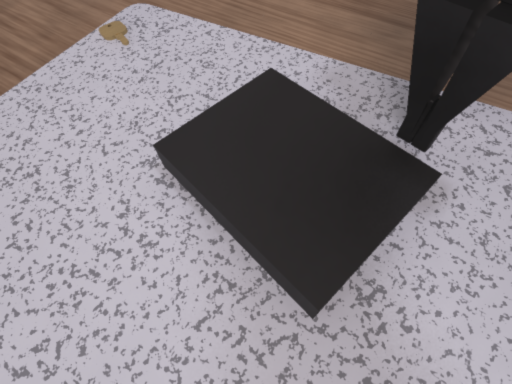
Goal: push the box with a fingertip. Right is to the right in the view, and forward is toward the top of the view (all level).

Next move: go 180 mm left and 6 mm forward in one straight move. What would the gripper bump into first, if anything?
The box
